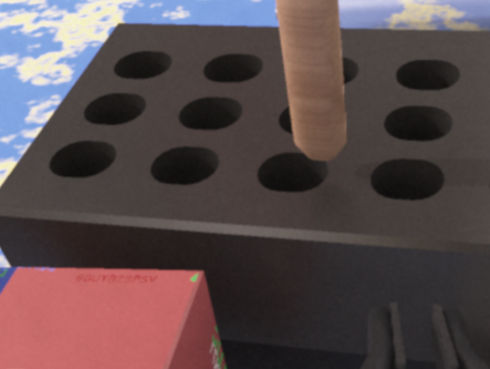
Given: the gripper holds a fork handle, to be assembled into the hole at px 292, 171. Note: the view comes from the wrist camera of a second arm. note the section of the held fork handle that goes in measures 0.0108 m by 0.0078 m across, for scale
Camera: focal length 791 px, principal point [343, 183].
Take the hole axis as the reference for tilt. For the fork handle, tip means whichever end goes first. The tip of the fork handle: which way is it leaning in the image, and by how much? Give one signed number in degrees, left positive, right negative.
2°
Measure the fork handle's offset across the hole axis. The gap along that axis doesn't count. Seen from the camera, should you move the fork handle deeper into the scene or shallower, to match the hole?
Deeper
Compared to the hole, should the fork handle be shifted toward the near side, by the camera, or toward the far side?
Toward the far side, 1.9 mm.
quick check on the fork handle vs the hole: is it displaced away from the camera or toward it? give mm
toward the camera, 1.9 mm
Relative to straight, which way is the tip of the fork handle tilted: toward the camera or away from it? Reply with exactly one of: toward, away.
away
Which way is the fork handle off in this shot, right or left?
It's off to the right.
